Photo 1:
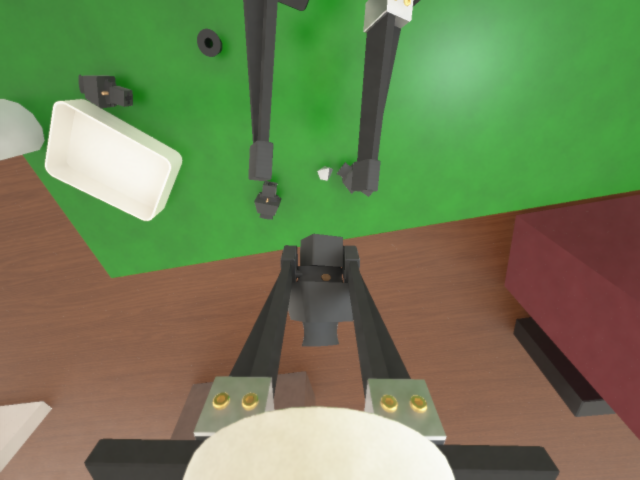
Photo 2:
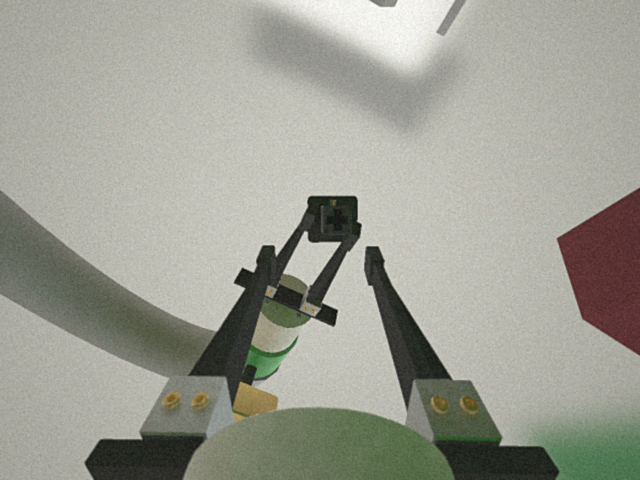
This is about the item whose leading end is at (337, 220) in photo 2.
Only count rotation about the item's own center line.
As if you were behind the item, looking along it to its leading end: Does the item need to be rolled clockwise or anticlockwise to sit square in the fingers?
anticlockwise
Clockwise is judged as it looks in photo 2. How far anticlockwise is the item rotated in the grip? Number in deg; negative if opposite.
+25.8
